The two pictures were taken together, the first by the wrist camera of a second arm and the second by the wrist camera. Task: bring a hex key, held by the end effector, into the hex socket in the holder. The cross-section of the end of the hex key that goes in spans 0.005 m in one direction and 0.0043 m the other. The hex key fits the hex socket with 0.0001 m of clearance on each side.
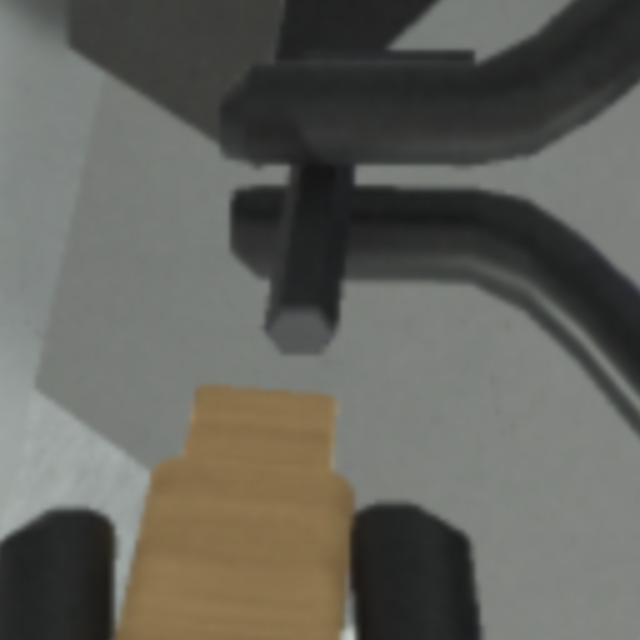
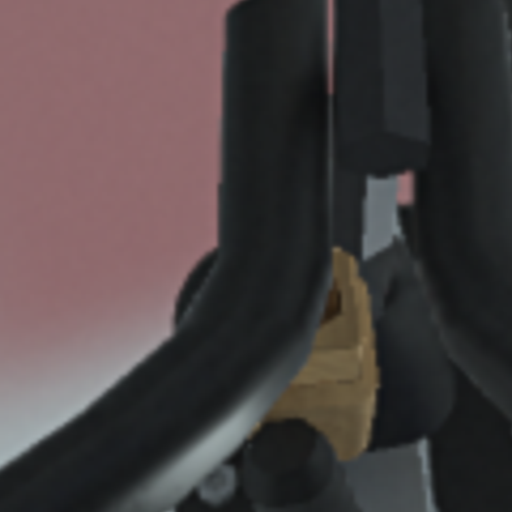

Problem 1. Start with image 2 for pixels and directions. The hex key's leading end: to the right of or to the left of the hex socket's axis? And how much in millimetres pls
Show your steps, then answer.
Tip at (361, 229), hex socket at (311, 299)
Gap along the axis ≈ 13.8 mm
Pushed straight in, it lands at (352, 307)
Its miss has a component of 41.8 px to the right
Scale that way ≈ 12.94 px/mm
Offset = 41.8 / 12.94 = 3.2 mm
Answer: 3.2 mm right

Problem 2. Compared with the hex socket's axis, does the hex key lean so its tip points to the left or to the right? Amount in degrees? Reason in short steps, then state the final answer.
Tip at (361, 229)
20 mm back along its center line: (369, 82)
If it were straight, that would be at (377, 81)
The difference has a component of 8.1 px to the left
At about 16.9 px/mm, that's 8.1 / 16.9 = 0.5 mm
Its rear end leans asin(0.5 / 20) = 1° that way, so its tip points to the right
Answer: 1° right

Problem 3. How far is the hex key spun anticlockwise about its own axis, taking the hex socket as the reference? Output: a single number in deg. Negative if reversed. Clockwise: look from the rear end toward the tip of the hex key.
-5
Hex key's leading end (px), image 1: (299, 333)
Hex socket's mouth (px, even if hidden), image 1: (265, 433)
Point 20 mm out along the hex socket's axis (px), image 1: (294, 240)
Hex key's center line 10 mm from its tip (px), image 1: (312, 244)
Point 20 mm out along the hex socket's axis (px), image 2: (317, 178)
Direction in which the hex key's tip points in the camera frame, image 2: [-0.06, 0.60, 0.80]
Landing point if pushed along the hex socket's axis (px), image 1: (280, 473)
